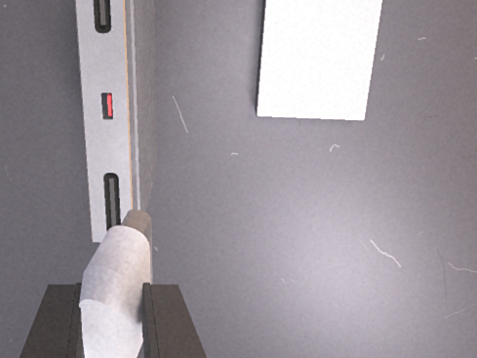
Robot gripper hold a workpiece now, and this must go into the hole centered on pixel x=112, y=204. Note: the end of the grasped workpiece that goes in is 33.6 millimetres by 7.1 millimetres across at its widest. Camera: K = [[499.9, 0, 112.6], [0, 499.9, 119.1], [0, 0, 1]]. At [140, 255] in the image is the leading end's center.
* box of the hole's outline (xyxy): [103, 172, 121, 235]
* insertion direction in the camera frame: [0.18, -0.32, 0.93]
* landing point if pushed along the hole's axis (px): [166, 142]
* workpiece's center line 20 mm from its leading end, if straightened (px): [130, 301]
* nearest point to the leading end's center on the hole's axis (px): [61, 338]

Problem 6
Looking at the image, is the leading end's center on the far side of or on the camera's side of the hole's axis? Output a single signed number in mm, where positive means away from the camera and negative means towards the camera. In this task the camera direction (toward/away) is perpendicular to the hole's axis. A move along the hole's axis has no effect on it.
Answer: -39.3

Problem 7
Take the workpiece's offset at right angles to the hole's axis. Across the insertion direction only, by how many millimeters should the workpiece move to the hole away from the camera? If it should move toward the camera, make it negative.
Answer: +39.3 mm

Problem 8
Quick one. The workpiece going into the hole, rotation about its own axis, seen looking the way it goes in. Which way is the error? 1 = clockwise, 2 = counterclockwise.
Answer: 1

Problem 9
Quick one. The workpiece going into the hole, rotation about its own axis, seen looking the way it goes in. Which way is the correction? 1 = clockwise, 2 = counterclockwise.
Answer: 2

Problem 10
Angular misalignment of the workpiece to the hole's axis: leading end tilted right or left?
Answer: right

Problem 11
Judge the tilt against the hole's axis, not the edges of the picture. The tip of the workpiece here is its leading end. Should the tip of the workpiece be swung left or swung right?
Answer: It should be swung left.

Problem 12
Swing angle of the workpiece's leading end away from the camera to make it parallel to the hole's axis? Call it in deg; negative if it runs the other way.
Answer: 13

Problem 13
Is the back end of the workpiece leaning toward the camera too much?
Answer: No
